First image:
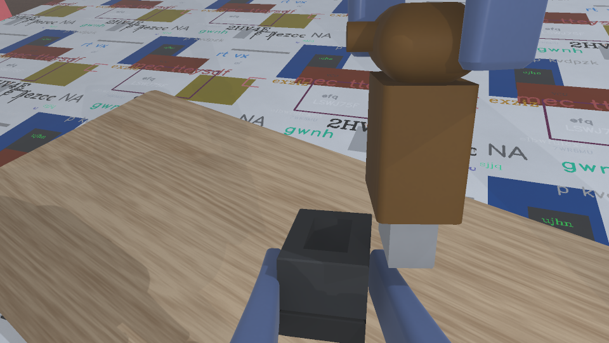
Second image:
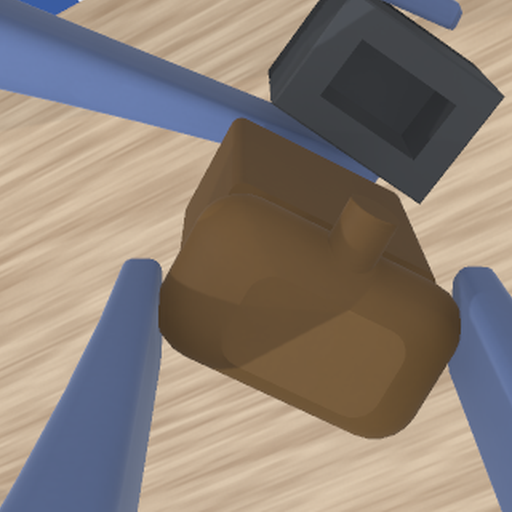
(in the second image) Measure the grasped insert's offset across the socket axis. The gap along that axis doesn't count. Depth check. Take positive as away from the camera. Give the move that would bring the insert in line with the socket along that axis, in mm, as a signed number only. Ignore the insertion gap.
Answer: -7.4
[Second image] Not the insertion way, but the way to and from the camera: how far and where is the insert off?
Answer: 7.4 mm too far from the camera
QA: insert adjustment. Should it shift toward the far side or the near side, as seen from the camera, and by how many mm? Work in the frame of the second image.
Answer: Near side, 7.4 mm
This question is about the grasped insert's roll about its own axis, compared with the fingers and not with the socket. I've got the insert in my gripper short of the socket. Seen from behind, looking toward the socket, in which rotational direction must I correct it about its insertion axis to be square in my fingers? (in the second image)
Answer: Counter-clockwise
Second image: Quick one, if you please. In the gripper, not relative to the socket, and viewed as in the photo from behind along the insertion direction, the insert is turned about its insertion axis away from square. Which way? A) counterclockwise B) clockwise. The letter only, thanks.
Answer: B
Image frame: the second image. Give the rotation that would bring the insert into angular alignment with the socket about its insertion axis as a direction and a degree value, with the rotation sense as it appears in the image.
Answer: clockwise 8 deg
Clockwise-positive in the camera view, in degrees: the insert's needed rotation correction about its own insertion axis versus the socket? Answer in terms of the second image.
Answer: 8°
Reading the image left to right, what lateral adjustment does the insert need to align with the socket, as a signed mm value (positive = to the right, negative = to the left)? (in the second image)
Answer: +18.6 mm
